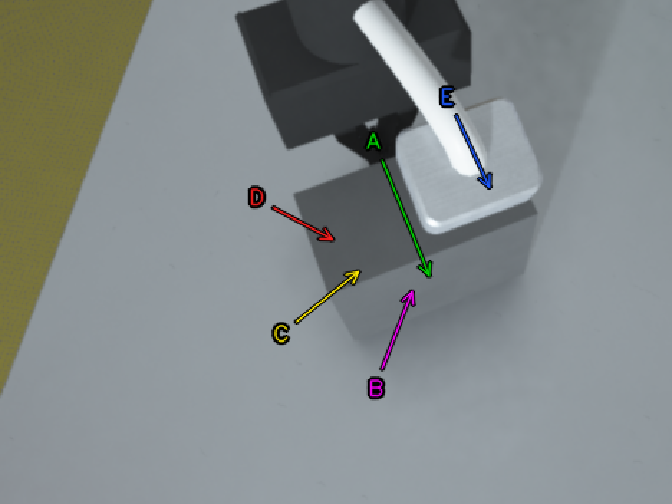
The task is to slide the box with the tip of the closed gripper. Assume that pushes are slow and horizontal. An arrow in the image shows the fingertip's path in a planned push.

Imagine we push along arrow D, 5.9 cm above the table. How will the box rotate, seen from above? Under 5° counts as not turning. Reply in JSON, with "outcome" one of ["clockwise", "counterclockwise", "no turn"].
{"outcome": "counterclockwise"}
